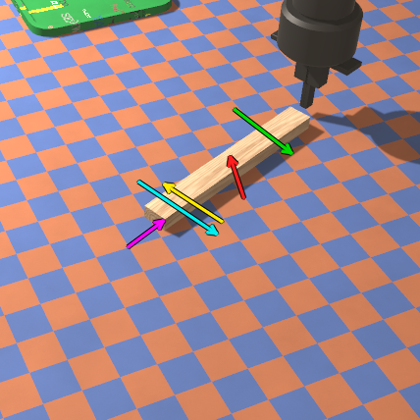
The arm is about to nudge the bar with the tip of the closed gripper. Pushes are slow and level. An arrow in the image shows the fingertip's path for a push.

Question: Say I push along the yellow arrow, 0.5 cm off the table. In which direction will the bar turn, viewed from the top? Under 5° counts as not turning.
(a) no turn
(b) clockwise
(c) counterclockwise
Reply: b
